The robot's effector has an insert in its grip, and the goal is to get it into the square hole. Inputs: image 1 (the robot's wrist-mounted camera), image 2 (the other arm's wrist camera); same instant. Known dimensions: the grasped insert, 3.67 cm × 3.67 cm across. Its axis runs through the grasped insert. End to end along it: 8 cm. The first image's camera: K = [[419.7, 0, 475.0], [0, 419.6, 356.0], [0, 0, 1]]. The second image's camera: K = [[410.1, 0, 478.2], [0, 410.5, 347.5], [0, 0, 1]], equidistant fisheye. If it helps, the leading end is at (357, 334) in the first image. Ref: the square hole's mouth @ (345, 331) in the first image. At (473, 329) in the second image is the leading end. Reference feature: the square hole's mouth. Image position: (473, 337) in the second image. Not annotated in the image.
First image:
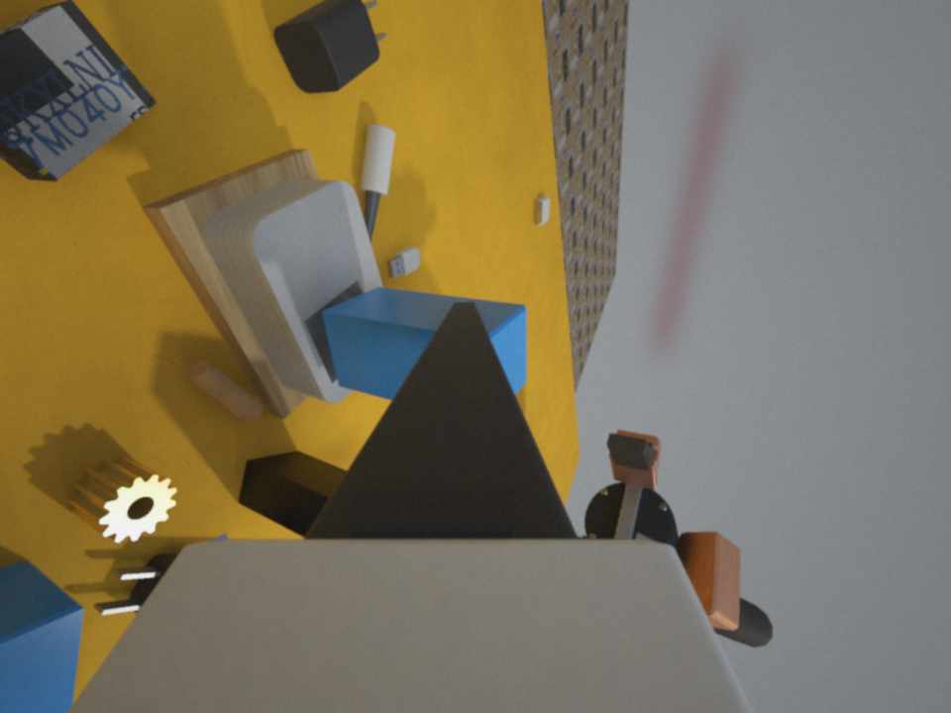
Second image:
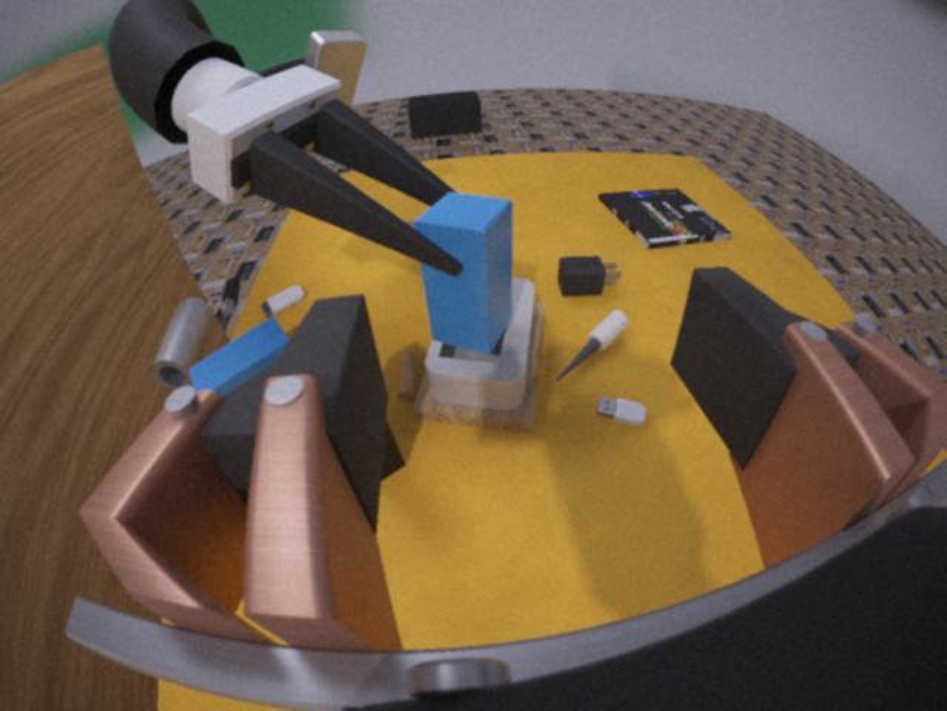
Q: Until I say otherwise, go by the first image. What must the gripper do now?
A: Swing the insert's tail end 3° away from the camera, pivoting on its leading end. Turn it 13° counterclockwise, as seen from its tail end. Then guide it straight in.
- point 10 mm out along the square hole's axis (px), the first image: (361, 335)
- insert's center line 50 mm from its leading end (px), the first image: (445, 351)
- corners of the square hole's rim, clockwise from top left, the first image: (304, 321), (357, 279), (377, 339), (332, 384)
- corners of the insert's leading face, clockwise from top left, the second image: (459, 306), (509, 318), (488, 354), (435, 340)
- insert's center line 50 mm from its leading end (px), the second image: (468, 258)
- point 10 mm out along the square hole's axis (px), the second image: (472, 326)
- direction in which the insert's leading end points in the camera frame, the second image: [0.04, 0.72, 0.70]
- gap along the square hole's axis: 7.6 mm
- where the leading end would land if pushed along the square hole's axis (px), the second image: (473, 337)
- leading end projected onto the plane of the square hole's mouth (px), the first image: (345, 331)

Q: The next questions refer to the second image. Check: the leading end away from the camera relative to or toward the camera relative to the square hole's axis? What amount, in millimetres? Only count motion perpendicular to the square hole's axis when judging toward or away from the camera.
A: 0.0 mm
